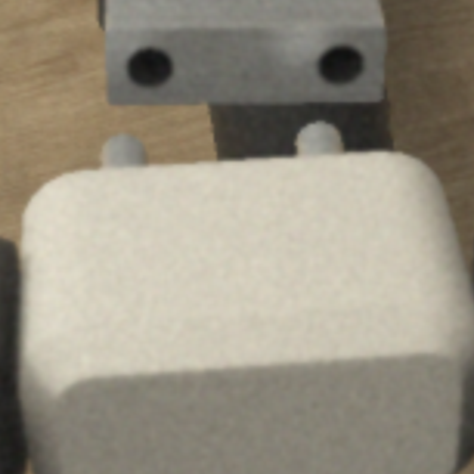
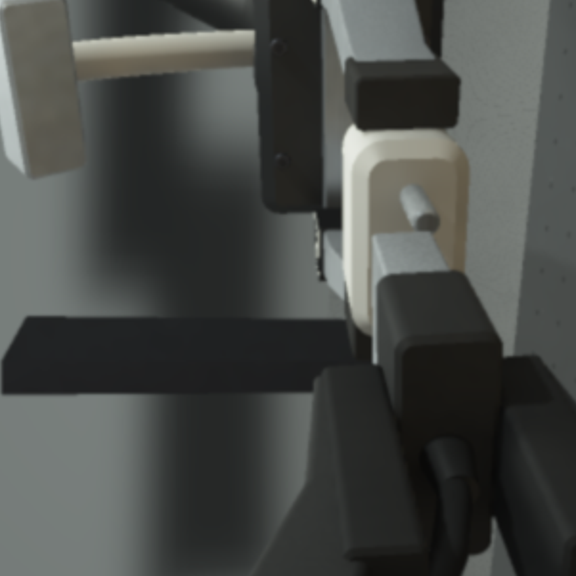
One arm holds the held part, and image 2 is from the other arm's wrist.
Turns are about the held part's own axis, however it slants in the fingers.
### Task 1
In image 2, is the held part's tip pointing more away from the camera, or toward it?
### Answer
Toward
